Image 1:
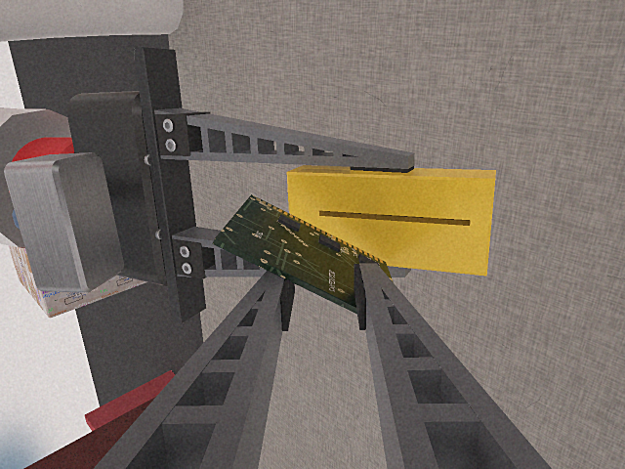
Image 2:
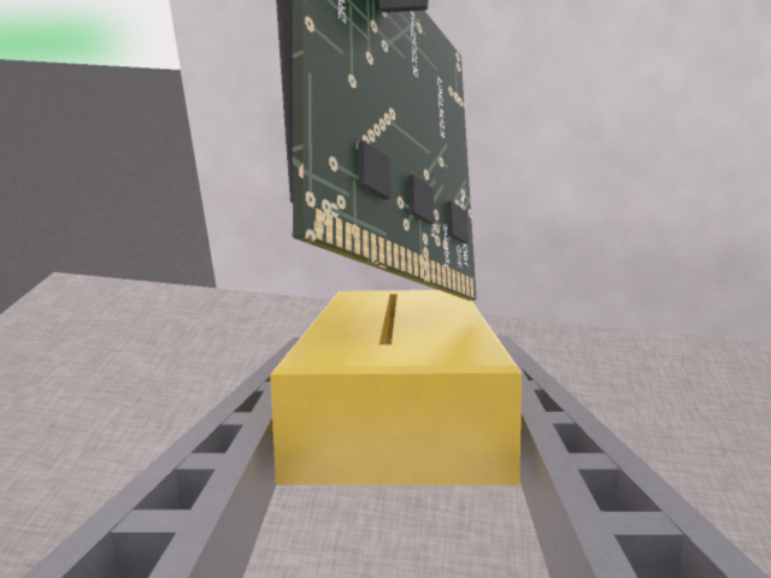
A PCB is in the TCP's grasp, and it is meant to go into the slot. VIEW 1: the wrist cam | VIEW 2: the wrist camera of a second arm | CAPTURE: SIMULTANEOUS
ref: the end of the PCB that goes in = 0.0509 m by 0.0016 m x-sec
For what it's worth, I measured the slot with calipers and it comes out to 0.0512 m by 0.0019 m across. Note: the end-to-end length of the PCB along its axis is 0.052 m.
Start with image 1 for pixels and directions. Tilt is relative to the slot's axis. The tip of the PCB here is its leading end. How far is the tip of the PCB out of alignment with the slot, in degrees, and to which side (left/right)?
20 degrees, left
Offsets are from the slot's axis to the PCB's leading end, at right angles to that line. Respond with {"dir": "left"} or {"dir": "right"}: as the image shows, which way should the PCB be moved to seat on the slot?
{"dir": "right"}
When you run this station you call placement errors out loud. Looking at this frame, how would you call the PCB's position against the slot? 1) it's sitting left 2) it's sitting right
1
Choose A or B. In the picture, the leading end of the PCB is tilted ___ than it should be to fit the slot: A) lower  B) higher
A
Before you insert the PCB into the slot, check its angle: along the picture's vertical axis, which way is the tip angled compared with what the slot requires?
Down
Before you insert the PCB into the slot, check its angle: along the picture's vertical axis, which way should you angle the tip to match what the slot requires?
Up
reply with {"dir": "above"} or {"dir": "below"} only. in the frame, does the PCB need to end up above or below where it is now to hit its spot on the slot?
{"dir": "above"}
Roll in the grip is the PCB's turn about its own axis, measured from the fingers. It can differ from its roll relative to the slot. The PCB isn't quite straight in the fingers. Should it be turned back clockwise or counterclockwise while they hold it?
It should be turned back counterclockwise, 29 degrees.
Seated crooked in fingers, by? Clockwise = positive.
+29°
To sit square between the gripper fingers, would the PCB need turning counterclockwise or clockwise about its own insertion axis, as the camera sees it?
Counterclockwise
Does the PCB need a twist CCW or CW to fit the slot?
It needs a 29° twist CCW.
